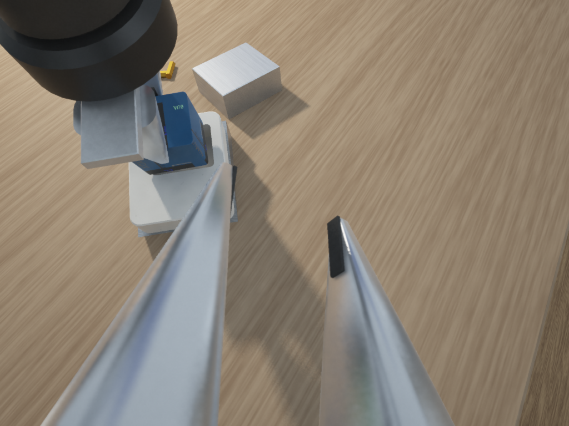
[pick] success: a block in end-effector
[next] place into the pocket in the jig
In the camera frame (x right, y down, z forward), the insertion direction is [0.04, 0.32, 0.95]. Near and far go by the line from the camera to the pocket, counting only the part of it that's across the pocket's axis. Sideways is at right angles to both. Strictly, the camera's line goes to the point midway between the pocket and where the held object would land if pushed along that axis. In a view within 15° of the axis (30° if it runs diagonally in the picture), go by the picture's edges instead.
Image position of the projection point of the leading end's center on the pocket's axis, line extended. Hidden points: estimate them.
(179, 146)
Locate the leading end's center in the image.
(175, 147)
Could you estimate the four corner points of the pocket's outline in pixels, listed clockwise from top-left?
(150, 132), (210, 123), (214, 166), (151, 175)
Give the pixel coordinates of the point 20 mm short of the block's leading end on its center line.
(165, 136)
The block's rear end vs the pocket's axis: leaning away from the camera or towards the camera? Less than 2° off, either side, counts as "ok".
towards
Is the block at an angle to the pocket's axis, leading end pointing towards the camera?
no
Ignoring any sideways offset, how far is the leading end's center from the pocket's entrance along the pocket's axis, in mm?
4.3 mm
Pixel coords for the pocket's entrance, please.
(181, 149)
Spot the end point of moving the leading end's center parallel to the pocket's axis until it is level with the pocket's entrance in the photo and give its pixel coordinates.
(177, 150)
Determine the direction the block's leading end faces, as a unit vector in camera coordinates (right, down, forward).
[0.02, 0.17, 0.99]
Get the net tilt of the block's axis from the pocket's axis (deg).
9°
